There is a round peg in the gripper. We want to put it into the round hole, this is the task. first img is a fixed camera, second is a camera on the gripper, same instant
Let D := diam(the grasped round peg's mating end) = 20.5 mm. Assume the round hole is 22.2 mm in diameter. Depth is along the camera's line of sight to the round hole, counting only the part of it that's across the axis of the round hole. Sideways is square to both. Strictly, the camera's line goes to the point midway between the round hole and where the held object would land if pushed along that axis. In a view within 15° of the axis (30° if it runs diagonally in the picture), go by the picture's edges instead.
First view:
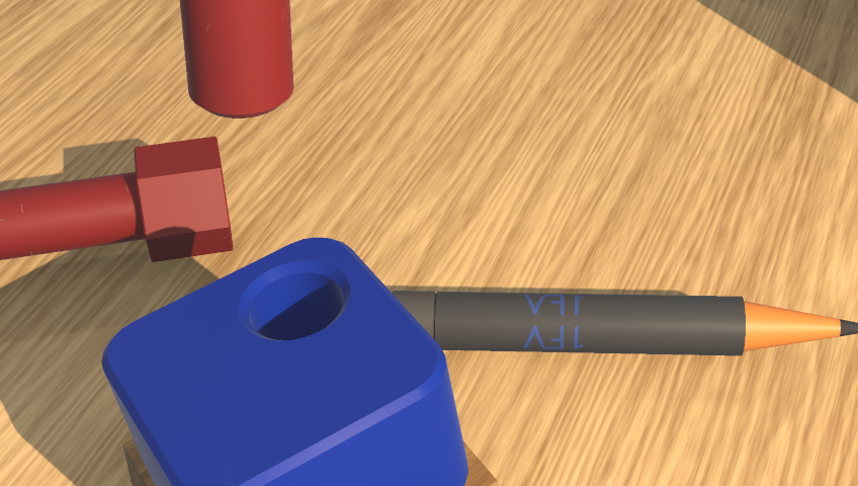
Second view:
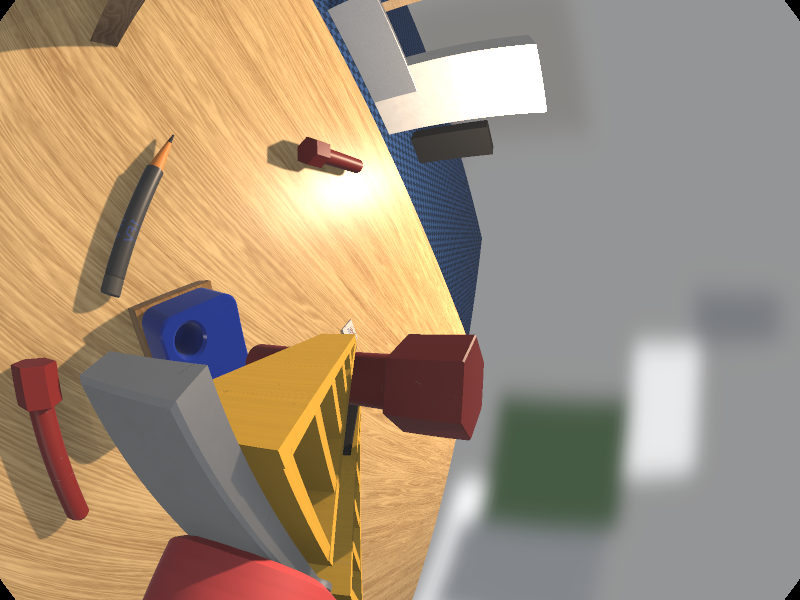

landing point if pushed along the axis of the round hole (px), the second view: (200, 336)
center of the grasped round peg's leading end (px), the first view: (241, 97)

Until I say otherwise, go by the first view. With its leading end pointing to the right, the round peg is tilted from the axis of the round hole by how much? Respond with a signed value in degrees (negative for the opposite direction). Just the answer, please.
-11

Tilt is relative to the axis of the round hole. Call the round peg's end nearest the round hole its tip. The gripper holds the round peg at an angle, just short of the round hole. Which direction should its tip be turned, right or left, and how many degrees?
Right, 11 degrees
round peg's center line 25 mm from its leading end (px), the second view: (292, 369)

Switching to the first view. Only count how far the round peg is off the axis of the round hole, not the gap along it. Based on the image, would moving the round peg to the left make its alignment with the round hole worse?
No

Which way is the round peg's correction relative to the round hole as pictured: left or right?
Left
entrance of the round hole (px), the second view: (190, 340)

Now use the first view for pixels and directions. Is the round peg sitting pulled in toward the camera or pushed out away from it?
Pulled in toward the camera, 8 mm.

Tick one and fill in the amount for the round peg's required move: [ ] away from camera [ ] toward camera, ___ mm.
Away from camera, 8 mm
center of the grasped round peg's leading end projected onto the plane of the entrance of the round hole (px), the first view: (307, 318)
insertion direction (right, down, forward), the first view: [0.15, 0.74, 0.65]

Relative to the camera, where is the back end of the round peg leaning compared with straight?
Away from the camera

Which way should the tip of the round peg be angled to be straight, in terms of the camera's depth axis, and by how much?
Away from the camera, 3°
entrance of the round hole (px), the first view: (294, 299)
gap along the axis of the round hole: 0.061 m
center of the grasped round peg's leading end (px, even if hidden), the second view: (259, 363)
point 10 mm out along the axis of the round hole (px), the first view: (284, 267)
